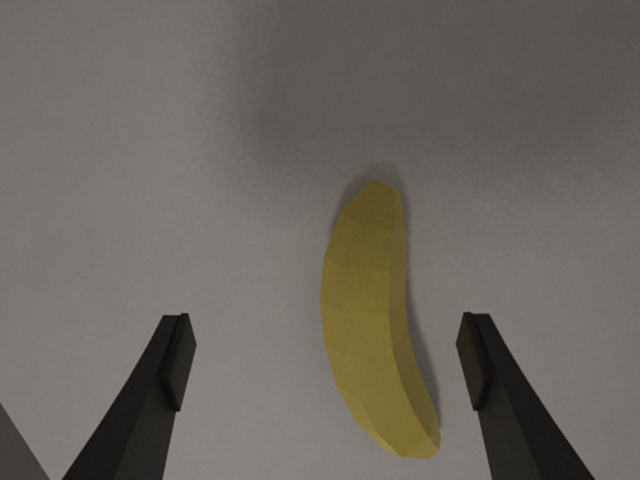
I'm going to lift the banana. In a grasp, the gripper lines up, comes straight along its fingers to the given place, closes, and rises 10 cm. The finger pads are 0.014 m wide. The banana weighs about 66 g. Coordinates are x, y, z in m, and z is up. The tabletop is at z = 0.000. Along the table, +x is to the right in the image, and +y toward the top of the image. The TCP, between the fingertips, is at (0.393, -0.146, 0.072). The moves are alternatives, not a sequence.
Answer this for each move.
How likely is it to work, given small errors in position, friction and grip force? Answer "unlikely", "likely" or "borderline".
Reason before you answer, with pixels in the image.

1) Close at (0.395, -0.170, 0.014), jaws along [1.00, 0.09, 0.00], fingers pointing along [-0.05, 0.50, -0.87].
Open fingertips: (238, 342) and (422, 326)
Their height above the table: 0.014 m
Way in: clear.
The fingers overlap it by 0.022 m from their tips.
Width at the pads: 0.034 m
Once gripped, the pads press on it head-on.
Weight: about 66 g
Center of mass: (376, 335)
The pads can hold that.
Answer: likely

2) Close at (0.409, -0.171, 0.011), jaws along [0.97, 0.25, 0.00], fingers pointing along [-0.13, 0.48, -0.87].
Open fingertips: (275, 357) and (452, 313)
Their height above the table: 0.011 m
Way in: clear.
The fingers overlap it by 0.025 m from their tips.
Width at the pads: 0.034 m
Once gripped, the pads press on it about 5° from head-on.
Weight: about 66 g
Center of mass: (376, 335)
The pads can hold that.
Answer: likely
